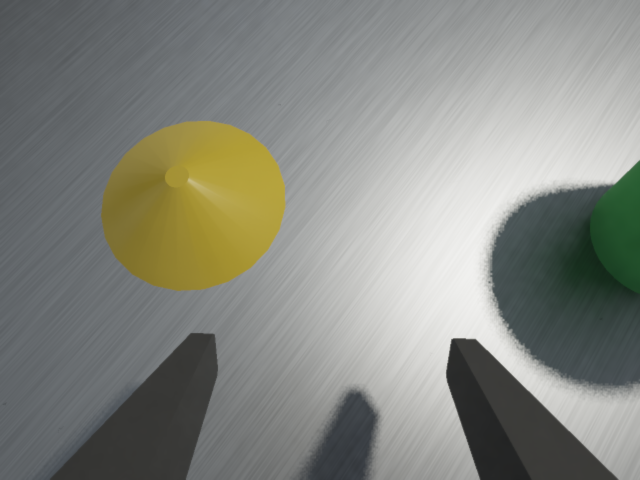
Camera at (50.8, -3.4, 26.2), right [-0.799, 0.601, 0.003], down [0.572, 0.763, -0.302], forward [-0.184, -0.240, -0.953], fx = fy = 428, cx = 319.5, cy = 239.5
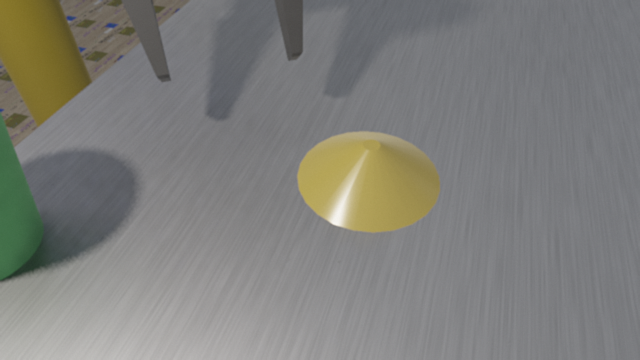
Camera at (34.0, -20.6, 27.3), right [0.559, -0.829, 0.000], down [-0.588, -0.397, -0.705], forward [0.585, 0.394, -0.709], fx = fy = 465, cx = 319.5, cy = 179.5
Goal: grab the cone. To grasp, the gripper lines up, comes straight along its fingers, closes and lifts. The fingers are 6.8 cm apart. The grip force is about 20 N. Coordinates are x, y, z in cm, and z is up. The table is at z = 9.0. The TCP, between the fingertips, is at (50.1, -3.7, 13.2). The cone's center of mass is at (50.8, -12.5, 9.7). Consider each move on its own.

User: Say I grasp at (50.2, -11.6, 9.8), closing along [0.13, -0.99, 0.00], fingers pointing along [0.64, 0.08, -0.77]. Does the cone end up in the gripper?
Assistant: No.

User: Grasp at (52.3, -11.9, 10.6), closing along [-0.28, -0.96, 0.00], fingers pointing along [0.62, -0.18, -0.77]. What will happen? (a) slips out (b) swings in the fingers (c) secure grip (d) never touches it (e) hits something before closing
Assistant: a

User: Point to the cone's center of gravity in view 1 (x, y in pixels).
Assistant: (189, 194)
